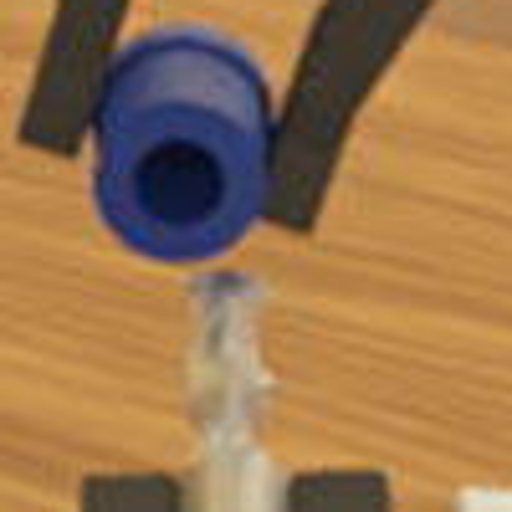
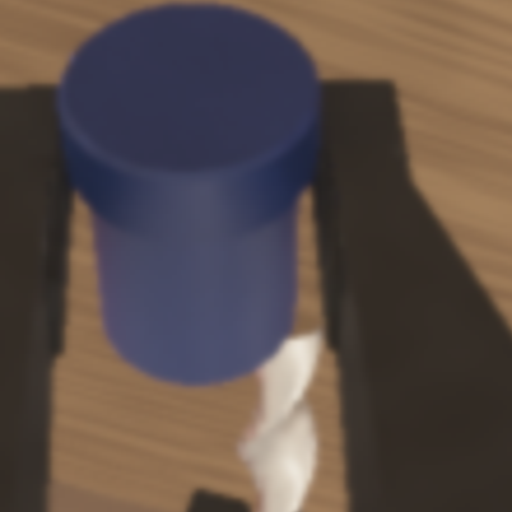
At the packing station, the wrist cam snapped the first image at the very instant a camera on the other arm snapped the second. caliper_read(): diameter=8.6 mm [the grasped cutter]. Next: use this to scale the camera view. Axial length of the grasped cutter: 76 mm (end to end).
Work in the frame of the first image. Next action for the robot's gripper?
Move the grasped cutter 6 mm to the left and 7 mm nearer to the camera. Then guide it straight in.

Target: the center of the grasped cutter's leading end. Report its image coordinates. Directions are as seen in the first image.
[231, 288]

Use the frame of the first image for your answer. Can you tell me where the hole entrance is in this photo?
[178, 183]

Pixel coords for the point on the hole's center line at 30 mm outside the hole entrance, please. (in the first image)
[171, 293]

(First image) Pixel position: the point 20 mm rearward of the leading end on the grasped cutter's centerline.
[233, 372]

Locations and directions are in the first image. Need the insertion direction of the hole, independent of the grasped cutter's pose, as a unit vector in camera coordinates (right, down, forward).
[-0.01, -0.49, 0.87]

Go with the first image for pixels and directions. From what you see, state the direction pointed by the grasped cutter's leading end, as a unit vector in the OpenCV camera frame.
[-0.01, -0.49, 0.87]

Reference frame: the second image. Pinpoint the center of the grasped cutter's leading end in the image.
[277, 325]

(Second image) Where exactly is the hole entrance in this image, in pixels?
[198, 307]

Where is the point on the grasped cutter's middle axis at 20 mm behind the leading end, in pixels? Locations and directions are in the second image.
[275, 440]

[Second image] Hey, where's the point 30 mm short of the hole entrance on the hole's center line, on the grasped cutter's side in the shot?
[206, 486]

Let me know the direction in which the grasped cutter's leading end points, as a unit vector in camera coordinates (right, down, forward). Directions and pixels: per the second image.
[-0.04, -0.70, -0.71]

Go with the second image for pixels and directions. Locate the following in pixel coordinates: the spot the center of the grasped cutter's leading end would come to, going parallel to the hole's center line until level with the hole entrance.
[278, 259]

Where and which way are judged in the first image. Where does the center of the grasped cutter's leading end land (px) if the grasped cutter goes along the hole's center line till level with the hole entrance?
[231, 252]
